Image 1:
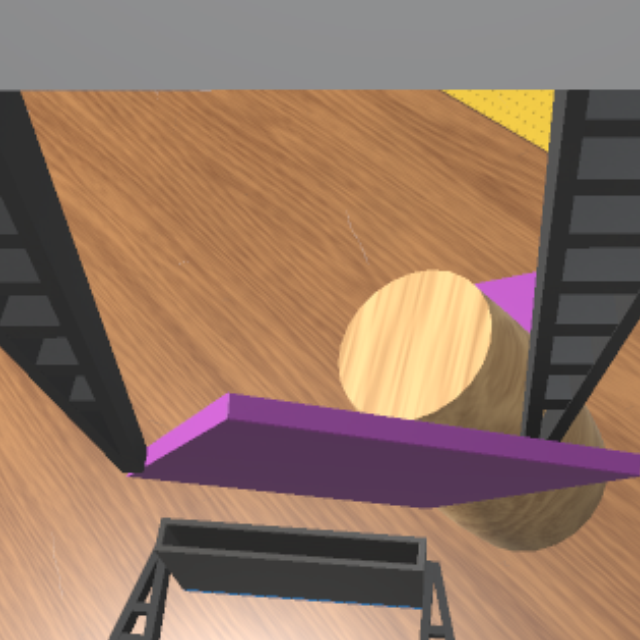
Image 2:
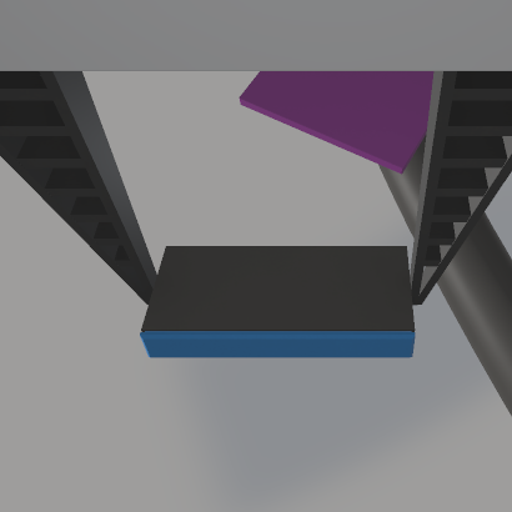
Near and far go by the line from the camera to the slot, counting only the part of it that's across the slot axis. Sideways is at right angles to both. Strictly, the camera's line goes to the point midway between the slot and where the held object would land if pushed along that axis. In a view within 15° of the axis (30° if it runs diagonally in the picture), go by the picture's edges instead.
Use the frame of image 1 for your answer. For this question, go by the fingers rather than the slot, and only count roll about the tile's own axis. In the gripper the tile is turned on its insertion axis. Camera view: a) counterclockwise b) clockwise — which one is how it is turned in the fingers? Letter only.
b
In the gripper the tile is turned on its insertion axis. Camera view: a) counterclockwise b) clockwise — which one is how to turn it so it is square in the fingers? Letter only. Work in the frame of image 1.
a
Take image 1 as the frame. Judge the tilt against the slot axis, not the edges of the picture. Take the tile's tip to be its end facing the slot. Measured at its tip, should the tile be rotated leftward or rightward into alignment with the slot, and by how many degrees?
Rightward, 18°
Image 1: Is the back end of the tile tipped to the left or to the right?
right
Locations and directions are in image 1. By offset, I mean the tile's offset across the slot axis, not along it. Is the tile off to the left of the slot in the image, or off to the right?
It's off to the right.
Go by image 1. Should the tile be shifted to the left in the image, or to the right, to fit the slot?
It should be shifted to the left.
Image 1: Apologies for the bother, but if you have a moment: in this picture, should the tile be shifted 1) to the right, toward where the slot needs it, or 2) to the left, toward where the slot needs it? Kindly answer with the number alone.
2
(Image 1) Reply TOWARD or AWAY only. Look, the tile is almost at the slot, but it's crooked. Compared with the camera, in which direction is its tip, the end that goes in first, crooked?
AWAY
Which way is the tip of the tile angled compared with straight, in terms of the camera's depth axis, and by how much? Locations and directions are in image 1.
Away from the camera, 27°
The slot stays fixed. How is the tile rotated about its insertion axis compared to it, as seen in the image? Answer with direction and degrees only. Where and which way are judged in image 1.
counterclockwise 5 degrees
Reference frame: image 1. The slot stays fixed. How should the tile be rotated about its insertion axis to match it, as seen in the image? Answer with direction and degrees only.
clockwise 5 degrees
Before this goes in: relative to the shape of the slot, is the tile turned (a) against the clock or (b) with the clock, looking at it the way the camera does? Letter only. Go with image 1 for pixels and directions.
a
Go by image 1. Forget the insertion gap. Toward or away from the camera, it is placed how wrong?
Too much toward the camera
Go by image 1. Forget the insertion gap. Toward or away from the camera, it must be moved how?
Away from the camera
